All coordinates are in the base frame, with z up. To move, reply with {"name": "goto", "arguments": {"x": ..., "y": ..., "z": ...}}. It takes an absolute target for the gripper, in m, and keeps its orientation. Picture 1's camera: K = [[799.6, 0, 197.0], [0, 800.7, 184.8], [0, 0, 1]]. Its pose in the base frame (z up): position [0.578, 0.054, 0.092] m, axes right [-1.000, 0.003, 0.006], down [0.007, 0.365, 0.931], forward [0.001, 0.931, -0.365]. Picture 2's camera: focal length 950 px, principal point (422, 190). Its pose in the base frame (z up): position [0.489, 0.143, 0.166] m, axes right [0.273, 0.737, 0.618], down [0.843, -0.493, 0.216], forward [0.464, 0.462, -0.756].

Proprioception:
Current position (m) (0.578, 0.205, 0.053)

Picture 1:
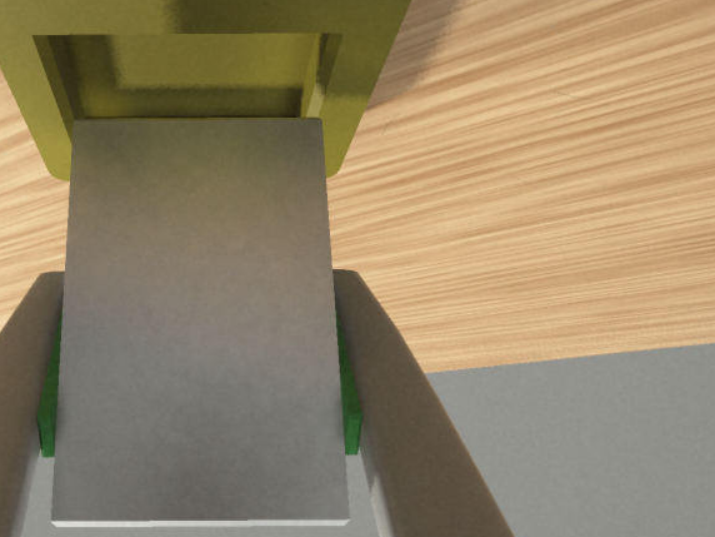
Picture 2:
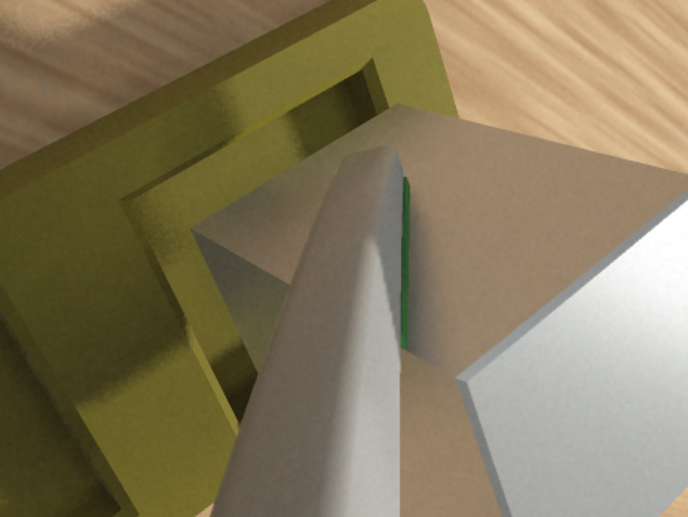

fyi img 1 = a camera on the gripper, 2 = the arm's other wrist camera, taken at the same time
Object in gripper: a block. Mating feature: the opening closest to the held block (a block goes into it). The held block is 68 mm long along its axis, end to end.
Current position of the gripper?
(0.578, 0.205, 0.053)

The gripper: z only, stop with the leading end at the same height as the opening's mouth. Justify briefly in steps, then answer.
Now at (0.578, 0.205, 0.053)
Move by (0.000, 0.000, -0.014)
x: 0.578 + 0.000 = 0.578
y: 0.205 + 0.000 = 0.205
z: 0.053 - 0.014 = 0.039
Final answer: {"name": "goto", "arguments": {"x": 0.578, "y": 0.205, "z": 0.039}}
